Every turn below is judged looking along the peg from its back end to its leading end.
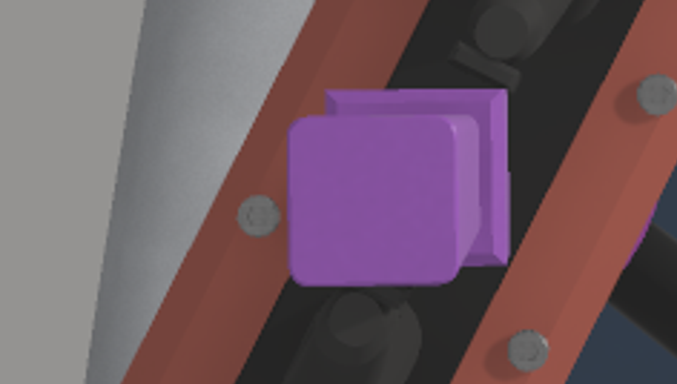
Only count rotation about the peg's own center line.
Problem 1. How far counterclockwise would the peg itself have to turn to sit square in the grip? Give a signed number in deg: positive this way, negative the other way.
+28
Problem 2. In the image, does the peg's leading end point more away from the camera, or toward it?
Toward
